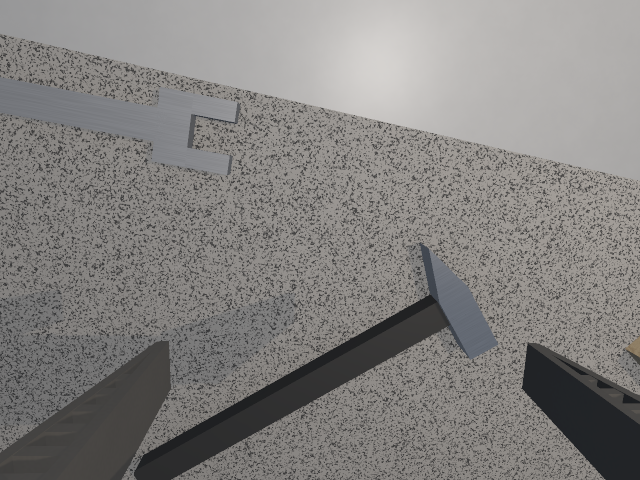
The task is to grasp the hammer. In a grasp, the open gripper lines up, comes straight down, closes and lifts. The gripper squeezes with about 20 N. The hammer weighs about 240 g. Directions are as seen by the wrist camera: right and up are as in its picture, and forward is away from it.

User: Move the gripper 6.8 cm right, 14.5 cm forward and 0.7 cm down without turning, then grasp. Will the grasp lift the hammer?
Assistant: Yes.

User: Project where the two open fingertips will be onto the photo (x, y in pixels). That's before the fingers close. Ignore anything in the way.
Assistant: [354, 308] and [518, 309]

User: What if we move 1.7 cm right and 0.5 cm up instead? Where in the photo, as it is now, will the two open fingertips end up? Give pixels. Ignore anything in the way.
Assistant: [226, 348] and [578, 349]

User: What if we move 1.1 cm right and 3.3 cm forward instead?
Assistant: [228, 339] and [510, 340]

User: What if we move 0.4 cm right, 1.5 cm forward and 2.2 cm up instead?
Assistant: [196, 286] and [514, 290]

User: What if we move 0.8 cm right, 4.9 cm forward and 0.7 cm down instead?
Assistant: [230, 346] and [485, 347]

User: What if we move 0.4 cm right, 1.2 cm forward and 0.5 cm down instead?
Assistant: [196, 367] and [519, 368]

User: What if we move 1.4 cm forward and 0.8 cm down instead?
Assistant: [185, 376] and [504, 376]
